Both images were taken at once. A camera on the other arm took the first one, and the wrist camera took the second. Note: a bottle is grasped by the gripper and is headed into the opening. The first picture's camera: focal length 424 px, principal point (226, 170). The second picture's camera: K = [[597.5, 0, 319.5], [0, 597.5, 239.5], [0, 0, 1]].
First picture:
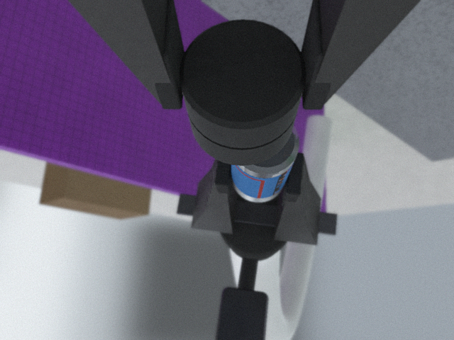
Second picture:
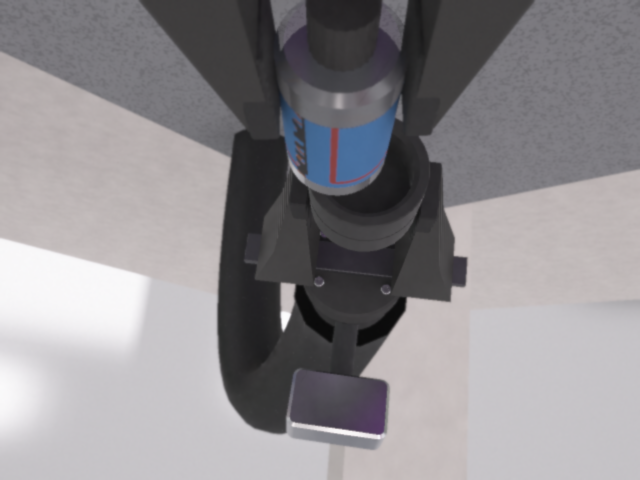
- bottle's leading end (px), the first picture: (265, 139)
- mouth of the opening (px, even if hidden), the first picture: (242, 117)
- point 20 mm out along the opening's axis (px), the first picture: (241, 140)
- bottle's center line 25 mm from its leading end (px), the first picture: (261, 161)
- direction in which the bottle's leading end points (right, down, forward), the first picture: [-0.01, -0.30, -0.95]
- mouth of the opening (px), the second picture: (368, 167)
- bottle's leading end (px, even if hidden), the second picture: (336, 152)
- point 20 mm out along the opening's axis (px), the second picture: (372, 138)
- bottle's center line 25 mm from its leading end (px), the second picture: (338, 106)
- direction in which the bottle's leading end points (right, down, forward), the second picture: [0.01, 0.28, 0.96]
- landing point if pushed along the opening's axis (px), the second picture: (336, 171)
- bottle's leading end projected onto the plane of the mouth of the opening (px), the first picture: (267, 123)

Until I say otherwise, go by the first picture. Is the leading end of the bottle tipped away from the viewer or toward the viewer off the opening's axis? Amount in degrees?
1.4 deg toward

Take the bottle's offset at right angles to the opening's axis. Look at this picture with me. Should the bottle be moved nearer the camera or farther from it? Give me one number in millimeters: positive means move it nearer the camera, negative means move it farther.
-1.7 mm

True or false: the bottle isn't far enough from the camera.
True

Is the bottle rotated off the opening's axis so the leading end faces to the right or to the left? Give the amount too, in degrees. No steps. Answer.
1.1 deg right

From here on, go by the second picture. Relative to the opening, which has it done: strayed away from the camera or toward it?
toward

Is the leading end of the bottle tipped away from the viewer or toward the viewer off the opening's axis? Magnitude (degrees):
1.5 deg toward

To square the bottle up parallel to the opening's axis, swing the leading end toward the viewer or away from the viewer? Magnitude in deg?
1.5 deg away
